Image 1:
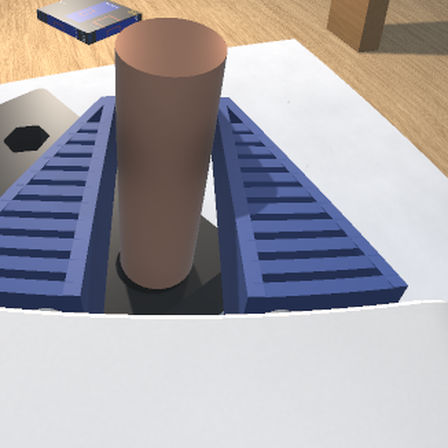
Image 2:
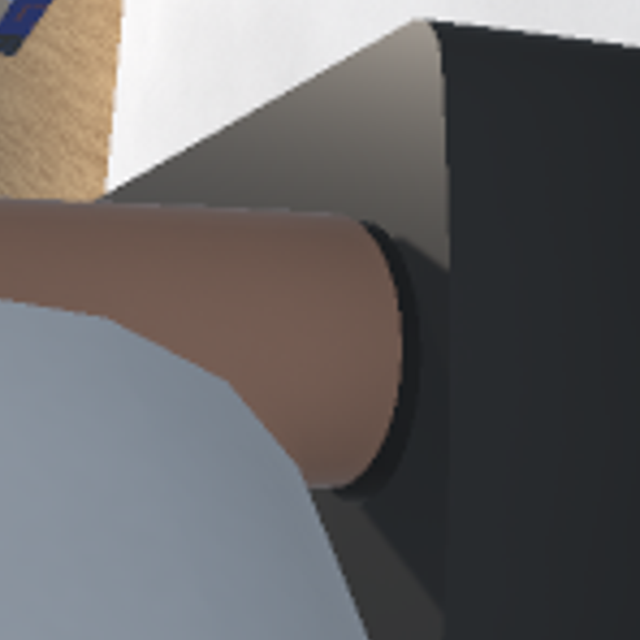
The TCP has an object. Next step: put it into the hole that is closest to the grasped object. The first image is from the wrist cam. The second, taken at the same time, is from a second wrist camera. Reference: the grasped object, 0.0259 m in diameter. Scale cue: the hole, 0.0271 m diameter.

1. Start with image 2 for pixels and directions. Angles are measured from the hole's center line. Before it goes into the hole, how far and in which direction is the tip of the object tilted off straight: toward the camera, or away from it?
6° away from the camera
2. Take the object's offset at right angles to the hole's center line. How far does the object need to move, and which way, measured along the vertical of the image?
1.0 mm toward the bottom
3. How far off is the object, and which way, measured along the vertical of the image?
1.0 mm toward the top
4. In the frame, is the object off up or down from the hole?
up
